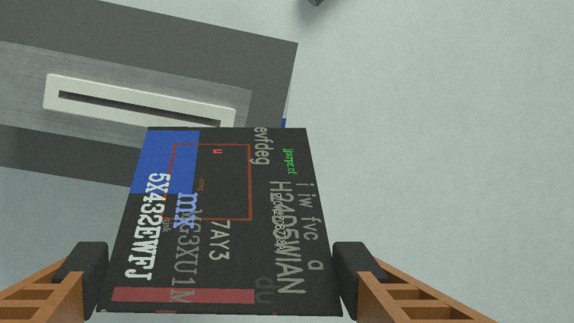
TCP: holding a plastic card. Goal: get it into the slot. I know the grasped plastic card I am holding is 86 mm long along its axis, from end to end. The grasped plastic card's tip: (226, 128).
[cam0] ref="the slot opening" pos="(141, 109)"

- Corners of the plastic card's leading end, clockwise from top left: (152, 126), (301, 127), (301, 129), (152, 128)
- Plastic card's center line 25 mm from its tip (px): (225, 166)
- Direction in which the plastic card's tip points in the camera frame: [0.03, -0.55, 0.83]
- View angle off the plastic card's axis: 28°
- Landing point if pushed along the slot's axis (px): (225, 126)
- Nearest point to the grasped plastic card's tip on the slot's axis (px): (141, 110)
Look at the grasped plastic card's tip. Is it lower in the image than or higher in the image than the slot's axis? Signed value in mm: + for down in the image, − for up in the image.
6
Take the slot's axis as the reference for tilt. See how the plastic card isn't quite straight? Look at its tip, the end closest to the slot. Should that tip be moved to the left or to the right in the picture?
Left
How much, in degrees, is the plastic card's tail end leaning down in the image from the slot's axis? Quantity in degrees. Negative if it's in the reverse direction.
22
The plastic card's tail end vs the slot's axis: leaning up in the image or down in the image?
Down
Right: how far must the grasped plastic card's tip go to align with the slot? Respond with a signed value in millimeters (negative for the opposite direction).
-29
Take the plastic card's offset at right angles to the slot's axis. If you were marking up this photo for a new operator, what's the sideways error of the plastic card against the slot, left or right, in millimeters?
Right, 29 mm
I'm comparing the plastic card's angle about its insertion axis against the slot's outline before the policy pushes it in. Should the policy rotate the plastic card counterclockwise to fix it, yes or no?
No.
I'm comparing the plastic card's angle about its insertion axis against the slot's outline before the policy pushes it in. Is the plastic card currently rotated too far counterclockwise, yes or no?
Yes.
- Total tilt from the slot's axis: 24°
